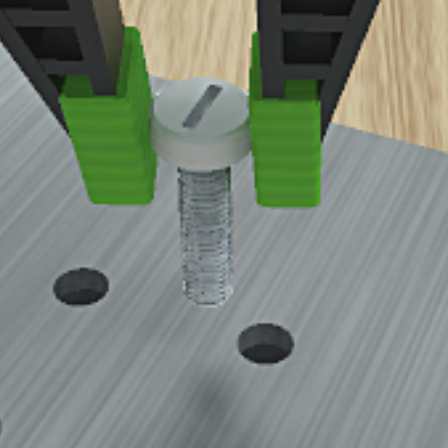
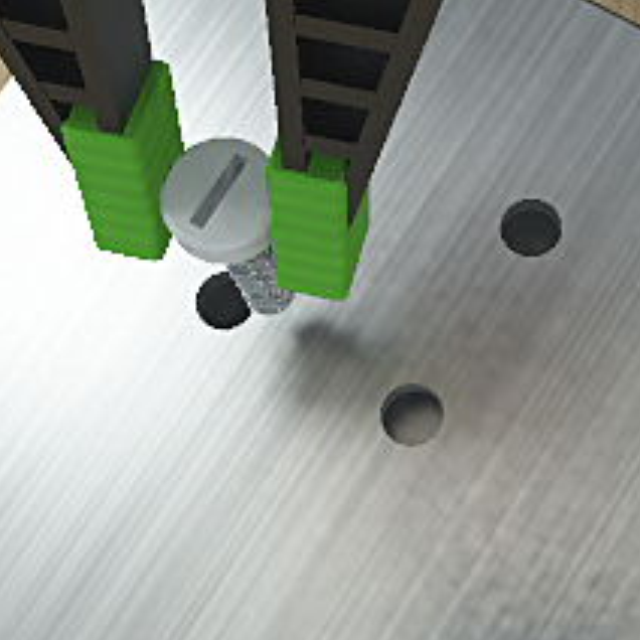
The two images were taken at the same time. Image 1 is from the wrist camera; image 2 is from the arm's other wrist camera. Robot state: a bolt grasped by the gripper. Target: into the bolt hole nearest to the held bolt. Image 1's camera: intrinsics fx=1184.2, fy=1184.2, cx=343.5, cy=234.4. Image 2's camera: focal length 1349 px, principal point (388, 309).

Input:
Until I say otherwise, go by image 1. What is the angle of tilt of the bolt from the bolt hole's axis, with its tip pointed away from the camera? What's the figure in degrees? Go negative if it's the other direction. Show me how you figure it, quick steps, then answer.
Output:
Tip at (208, 291)
20 mm back along its center line: (204, 166)
If it were straight, that would be at (205, 161)
The difference has a component of 5.0 px toward the camera
At about 5.58 px/mm, that's 5.0 / 5.58 = 0.9 mm
Its tail end leans asin(0.9 / 20) = 3° that way, so its tip points away from the camera
Answer: 3
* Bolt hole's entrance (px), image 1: (265, 343)
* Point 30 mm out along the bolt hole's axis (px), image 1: (270, 156)
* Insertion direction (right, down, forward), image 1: [-0.06, 0.75, 0.66]
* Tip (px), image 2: (269, 291)
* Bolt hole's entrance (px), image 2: (225, 300)
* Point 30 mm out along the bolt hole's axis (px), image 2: (159, 215)
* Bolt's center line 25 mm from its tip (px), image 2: (226, 205)
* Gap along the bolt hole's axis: 8.8 mm
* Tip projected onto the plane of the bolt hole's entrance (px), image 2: (283, 312)
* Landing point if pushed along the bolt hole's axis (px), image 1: (208, 341)
